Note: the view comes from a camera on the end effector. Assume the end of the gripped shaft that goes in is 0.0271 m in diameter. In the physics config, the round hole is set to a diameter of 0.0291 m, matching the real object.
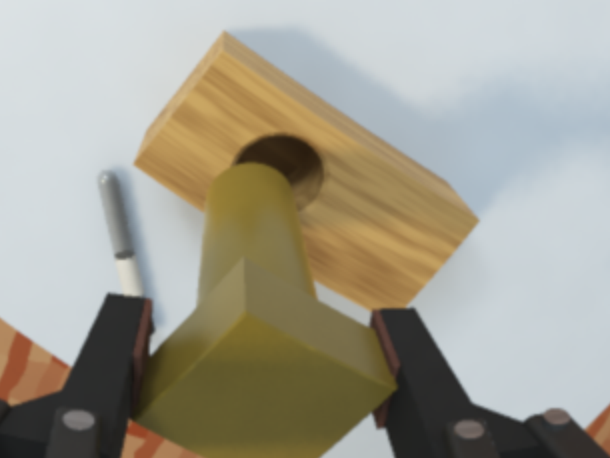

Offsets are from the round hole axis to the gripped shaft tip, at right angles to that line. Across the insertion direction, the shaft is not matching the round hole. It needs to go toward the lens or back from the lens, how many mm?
Toward the lens, 3.4 mm.
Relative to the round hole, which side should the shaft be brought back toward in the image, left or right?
Right
